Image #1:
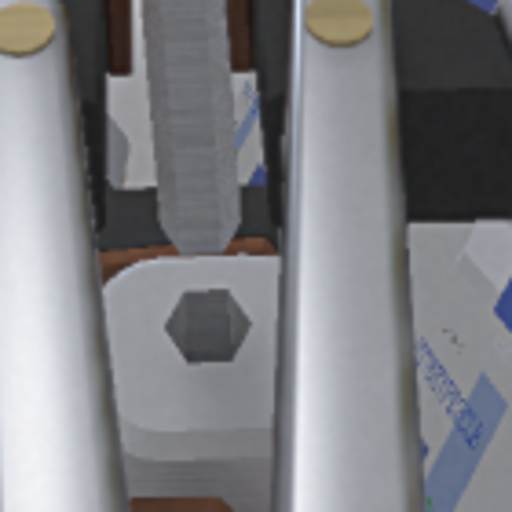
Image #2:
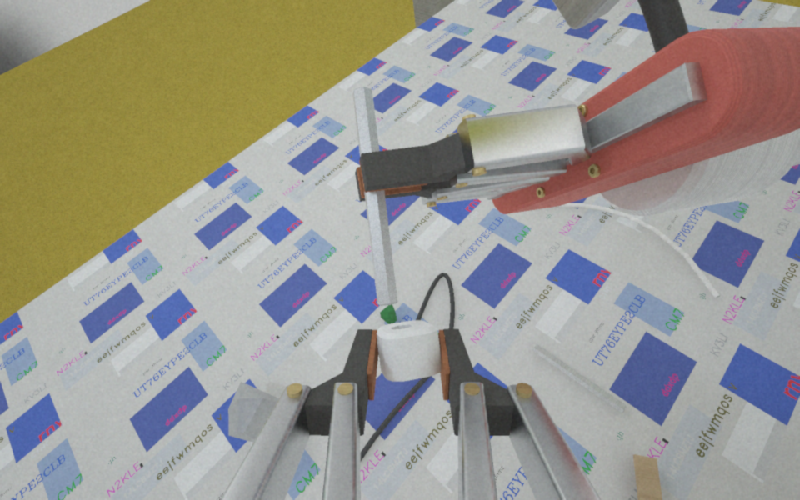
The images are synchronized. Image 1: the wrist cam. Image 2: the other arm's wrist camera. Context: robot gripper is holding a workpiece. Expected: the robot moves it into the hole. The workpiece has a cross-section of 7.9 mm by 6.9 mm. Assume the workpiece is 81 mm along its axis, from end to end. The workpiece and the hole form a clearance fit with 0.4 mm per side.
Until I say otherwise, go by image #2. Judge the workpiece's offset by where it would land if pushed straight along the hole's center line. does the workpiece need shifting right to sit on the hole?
yes
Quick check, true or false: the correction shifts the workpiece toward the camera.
False
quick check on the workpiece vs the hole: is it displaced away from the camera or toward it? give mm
toward the camera, 1 mm
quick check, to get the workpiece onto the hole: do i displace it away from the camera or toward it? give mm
away from the camera, 1 mm
